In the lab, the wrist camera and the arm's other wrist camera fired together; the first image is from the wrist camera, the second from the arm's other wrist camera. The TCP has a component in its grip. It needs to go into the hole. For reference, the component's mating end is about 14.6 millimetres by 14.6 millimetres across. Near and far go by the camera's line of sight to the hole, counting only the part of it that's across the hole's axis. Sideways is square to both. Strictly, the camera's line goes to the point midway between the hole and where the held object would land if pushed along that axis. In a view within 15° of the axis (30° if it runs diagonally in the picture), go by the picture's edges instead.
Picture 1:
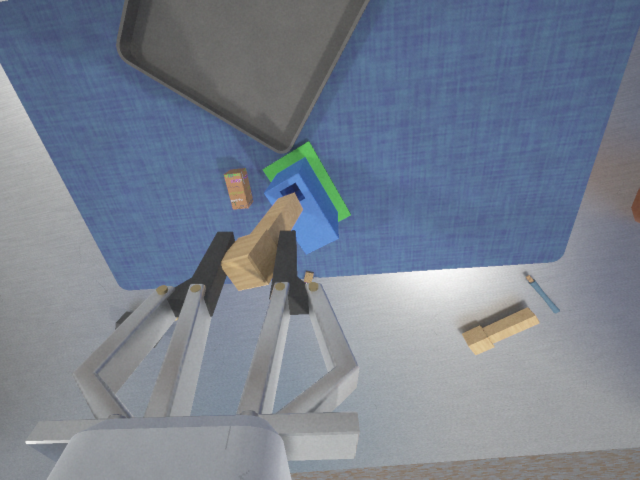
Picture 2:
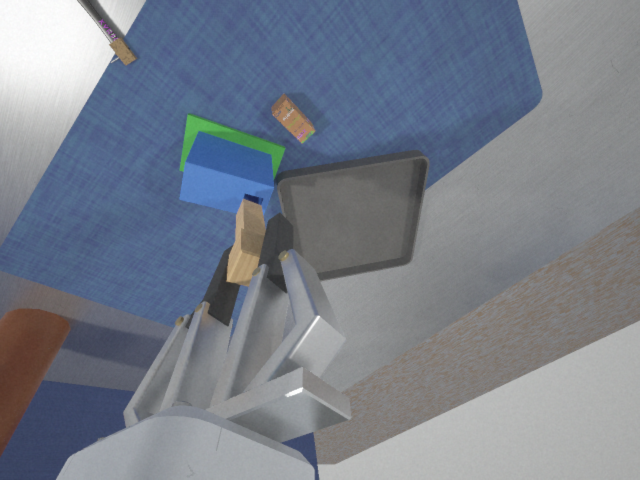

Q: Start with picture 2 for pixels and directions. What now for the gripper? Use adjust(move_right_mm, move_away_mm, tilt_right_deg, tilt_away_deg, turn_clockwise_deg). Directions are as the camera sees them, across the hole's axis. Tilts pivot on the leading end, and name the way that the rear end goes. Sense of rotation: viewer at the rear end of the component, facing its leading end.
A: adjust(2.0, 1.7, -2, 12, -7)
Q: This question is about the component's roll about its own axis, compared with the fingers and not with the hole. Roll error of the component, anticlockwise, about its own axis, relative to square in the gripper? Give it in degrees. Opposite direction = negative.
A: 24
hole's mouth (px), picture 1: x=292, y=195
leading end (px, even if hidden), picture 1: x=291, y=203
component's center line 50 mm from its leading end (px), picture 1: x=266, y=239
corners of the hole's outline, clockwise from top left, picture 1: x=279, y=191, x=295, y=182, x=305, y=198, x=289, y=207
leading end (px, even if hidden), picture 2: x=248, y=209
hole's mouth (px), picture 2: x=251, y=203
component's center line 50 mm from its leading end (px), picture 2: x=250, y=240
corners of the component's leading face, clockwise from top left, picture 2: x=243, y=199, x=259, y=205, x=253, y=219, x=237, y=214
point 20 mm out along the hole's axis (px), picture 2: x=251, y=218
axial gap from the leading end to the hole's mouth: 12 mm
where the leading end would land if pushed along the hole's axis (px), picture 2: x=249, y=201
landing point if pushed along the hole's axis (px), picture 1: x=293, y=198
